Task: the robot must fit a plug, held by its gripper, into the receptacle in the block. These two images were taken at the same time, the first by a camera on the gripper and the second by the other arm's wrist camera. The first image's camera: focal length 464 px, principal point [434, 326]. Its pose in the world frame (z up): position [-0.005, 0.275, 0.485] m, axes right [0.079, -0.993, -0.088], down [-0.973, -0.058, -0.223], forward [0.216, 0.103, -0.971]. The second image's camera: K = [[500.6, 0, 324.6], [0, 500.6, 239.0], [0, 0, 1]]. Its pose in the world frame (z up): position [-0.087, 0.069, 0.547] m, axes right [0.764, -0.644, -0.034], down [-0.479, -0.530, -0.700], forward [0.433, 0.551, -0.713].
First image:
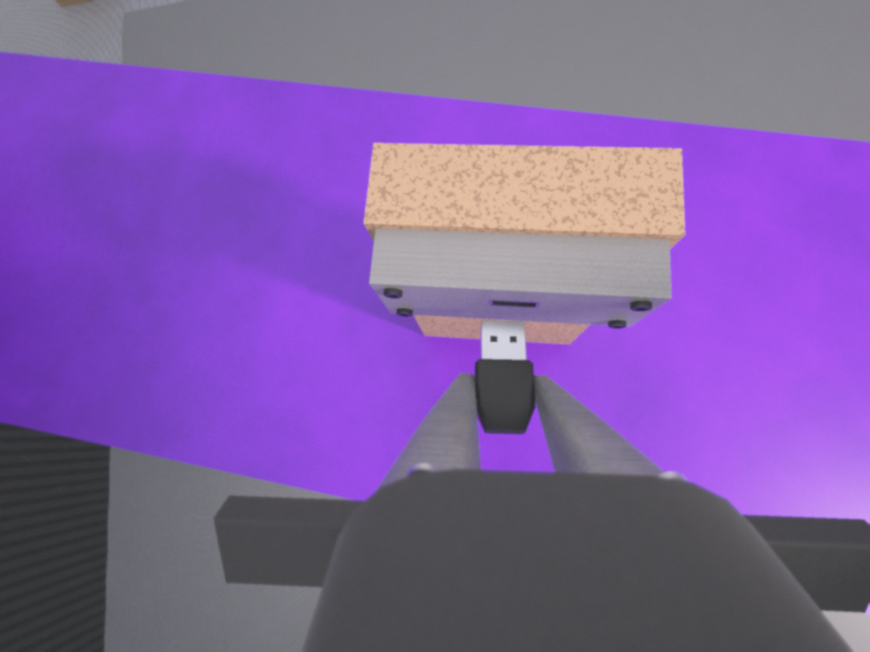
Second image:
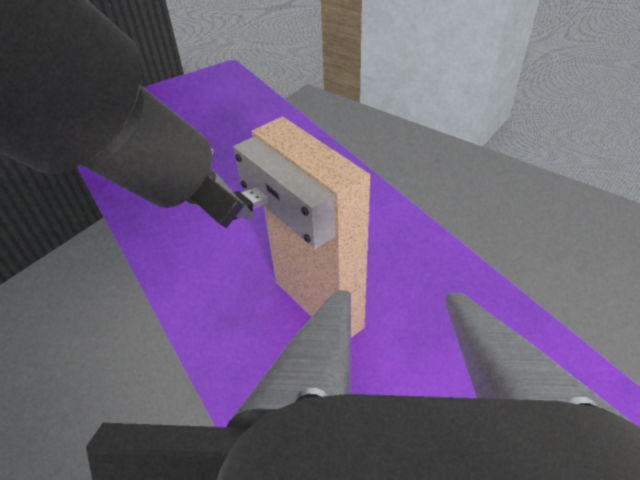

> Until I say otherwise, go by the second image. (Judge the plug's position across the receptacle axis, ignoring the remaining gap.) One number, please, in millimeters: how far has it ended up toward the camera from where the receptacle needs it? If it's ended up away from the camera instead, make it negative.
-3 mm
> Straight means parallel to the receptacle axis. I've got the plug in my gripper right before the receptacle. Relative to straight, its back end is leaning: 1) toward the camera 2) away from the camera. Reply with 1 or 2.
1
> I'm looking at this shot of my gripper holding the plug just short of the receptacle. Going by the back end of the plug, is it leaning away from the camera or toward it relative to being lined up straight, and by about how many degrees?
Toward the camera, 10.3°
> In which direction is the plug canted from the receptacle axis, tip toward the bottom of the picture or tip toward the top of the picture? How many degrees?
Down, 5.9°
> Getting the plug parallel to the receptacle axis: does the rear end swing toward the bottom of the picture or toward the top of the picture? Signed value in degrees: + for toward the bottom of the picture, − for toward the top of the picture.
5.9
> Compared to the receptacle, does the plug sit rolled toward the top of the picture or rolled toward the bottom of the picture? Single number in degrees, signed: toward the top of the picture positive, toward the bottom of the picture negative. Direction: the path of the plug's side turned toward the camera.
-2.3
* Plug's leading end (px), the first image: [502, 323]
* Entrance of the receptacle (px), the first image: [513, 303]
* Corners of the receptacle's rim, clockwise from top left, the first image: [492, 300], [537, 302], [534, 307], [491, 304]
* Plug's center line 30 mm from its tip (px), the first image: [504, 430]
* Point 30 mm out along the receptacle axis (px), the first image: [509, 411]
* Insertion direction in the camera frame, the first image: [0.08, -0.97, 0.22]
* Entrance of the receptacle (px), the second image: [272, 191]
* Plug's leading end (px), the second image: [262, 195]
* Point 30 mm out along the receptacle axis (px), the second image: [229, 215]
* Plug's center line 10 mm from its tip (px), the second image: [248, 200]
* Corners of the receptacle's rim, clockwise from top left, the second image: [266, 183], [278, 193], [279, 200], [267, 190]
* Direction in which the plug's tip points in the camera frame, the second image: [0.72, -0.36, 0.60]
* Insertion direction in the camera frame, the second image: [0.76, -0.48, 0.43]
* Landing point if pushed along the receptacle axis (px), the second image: [269, 190]
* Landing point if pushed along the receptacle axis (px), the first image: [503, 304]
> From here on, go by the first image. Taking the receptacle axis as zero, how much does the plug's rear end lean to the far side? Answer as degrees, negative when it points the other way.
-11.2
